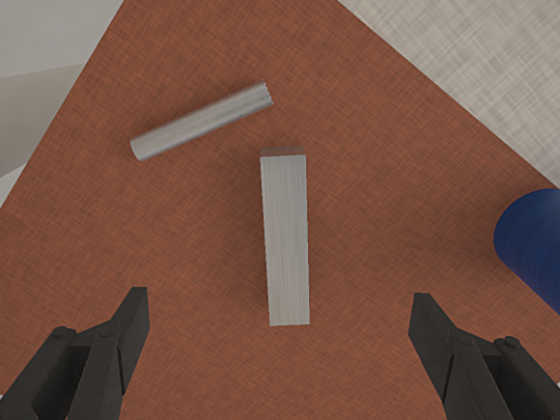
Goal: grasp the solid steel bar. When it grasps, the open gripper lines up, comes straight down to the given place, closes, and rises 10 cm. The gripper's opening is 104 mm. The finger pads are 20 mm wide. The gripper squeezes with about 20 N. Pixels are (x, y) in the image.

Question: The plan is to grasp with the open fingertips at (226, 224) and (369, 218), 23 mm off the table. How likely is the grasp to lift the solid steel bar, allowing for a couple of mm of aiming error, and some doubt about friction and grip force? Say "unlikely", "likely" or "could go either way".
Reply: likely
